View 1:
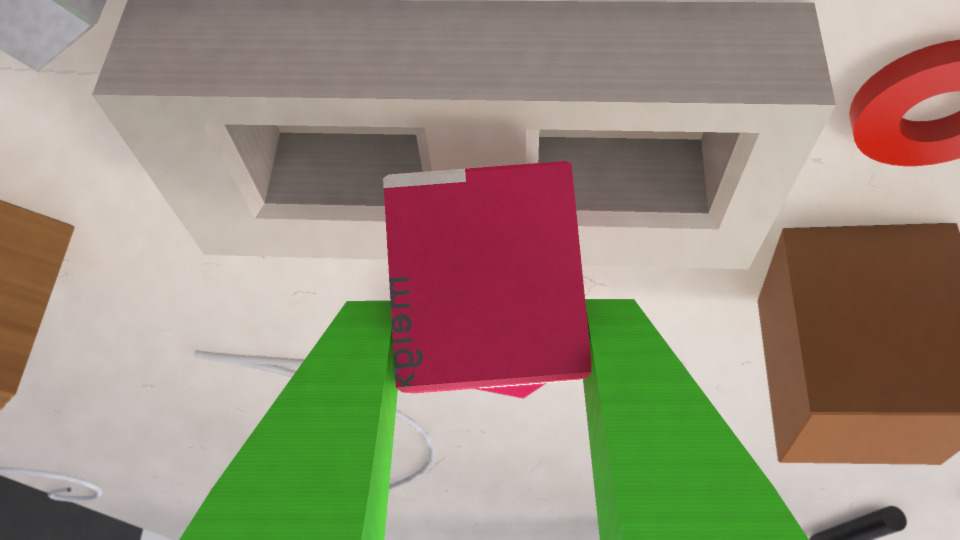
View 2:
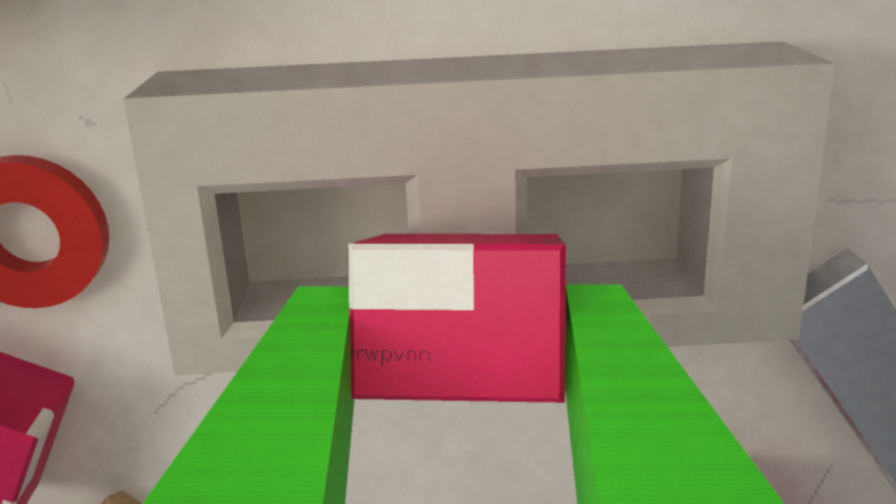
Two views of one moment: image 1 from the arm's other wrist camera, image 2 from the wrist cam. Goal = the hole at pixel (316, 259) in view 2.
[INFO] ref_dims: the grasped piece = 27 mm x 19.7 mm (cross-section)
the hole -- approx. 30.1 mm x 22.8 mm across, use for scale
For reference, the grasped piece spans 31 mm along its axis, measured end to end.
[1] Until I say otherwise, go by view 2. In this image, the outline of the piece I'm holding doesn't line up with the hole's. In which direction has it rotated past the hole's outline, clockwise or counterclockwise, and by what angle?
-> Clockwise, 1.8°.
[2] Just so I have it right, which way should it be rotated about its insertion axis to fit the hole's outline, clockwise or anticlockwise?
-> Anticlockwise
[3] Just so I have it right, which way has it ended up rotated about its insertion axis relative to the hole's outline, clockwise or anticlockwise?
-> Clockwise
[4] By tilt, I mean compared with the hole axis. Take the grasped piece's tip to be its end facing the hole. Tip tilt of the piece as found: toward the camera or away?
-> As found, the tip is tilted 19.0° away from the camera.
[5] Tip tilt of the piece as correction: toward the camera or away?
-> As correction, the tip should be tilted 19.0° toward the camera.
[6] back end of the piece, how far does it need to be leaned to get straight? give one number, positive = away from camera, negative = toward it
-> +19.0°
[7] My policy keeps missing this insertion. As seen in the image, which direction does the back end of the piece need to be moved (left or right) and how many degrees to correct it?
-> Right, 8.2 degrees
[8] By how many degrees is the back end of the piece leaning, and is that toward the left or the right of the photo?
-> 8.2°, toward the left.
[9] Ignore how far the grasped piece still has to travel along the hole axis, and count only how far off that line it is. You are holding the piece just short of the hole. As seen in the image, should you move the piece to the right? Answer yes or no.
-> No
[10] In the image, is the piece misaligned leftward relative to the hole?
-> No
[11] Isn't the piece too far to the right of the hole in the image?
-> Yes
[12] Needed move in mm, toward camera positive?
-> 3.4 mm
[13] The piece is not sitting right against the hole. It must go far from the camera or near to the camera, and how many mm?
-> Near to the camera, by 3.4 mm.
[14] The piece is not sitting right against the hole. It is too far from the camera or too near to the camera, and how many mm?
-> Too far from the camera, by 3.4 mm.
